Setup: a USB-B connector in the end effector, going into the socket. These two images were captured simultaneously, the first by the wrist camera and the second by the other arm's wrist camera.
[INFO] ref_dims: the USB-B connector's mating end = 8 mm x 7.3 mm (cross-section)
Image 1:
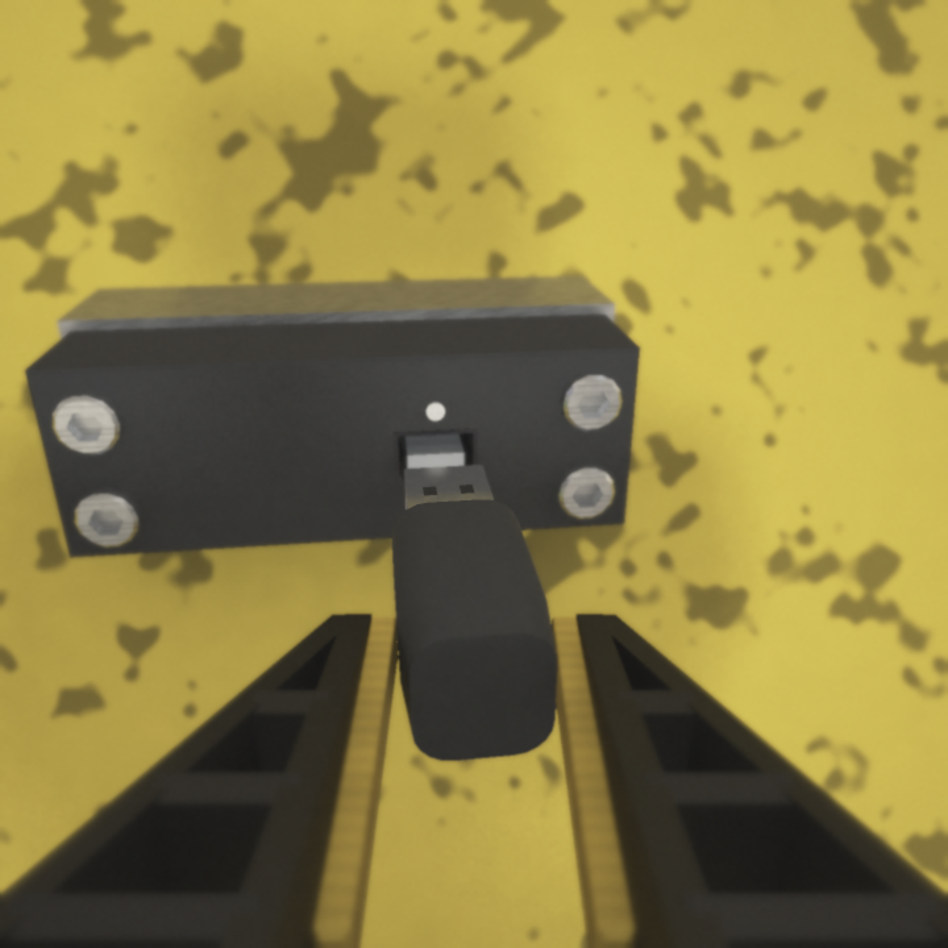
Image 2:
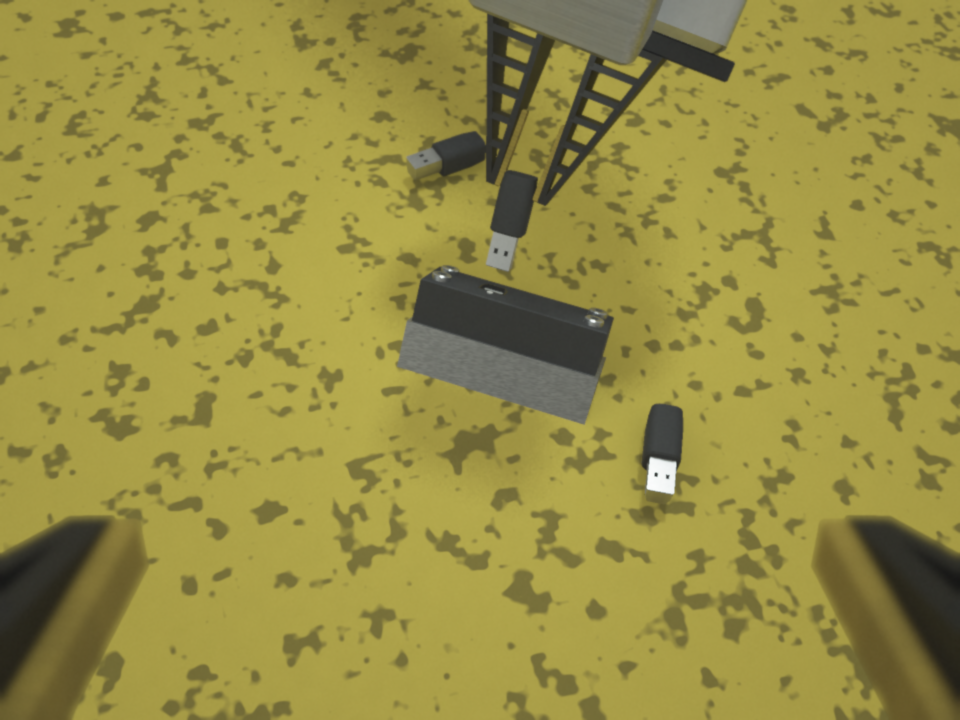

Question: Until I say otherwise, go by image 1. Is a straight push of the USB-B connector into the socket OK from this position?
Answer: Yes. It's lined up and straight, so push it straight in.
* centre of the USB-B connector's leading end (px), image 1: [443, 497]
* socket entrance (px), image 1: [436, 465]
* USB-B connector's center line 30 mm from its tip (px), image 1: [481, 686]
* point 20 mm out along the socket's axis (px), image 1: [454, 557]
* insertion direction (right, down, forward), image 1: [-0.12, -0.42, 0.90]
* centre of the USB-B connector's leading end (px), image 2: [499, 266]
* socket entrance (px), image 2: [494, 288]
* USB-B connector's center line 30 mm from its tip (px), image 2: [520, 178]
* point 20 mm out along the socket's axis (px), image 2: [508, 232]
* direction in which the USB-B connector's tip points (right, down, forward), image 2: [-0.22, 0.91, 0.34]
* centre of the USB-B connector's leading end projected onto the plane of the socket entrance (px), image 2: [493, 288]
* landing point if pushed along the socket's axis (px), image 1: [437, 465]
